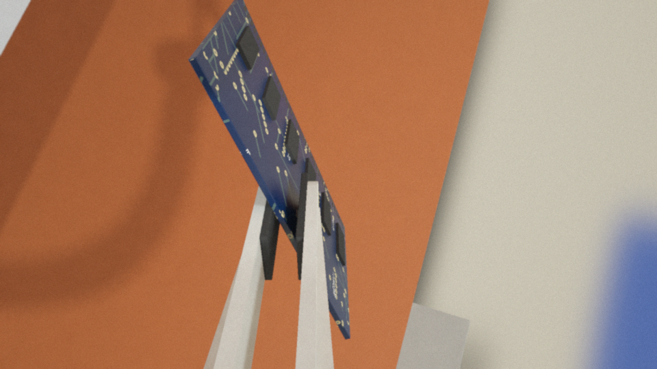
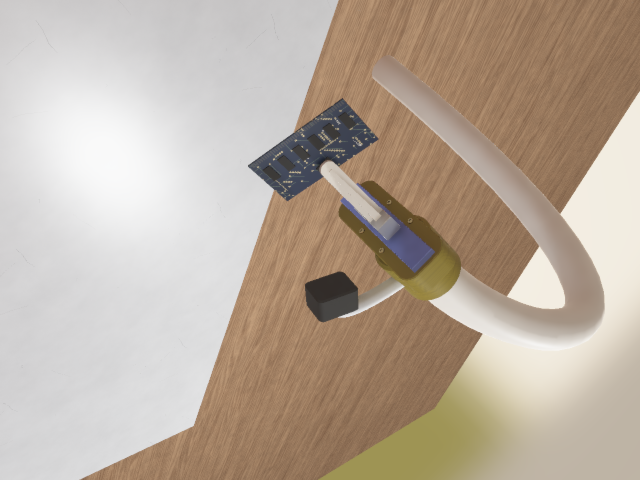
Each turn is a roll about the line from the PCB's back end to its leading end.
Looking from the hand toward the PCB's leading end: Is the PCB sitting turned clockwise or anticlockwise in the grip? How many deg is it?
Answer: 20° anticlockwise

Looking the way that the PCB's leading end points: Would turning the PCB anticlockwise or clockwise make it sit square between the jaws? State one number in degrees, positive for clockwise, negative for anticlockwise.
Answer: 20
